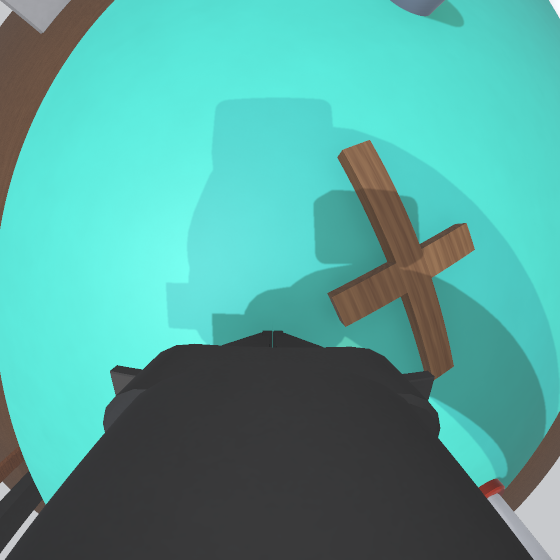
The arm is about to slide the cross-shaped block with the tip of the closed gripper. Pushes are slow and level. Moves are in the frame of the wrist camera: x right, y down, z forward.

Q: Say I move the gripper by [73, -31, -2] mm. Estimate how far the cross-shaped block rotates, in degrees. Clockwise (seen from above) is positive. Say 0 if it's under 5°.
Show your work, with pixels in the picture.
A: The push goes from [272, 345] to [401, 288].
In the picture, it goes mostly right.
The center of mass is at [409, 269].
The push's line passes below the center of mass.
Pushing right, below the center of mass, turns it counterclockwise.
Answer: -7

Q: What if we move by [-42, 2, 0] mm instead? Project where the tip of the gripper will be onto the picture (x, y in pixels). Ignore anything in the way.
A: [198, 347]

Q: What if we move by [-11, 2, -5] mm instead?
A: [251, 350]

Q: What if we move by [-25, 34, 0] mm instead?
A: [229, 399]

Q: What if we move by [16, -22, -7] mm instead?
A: [303, 306]
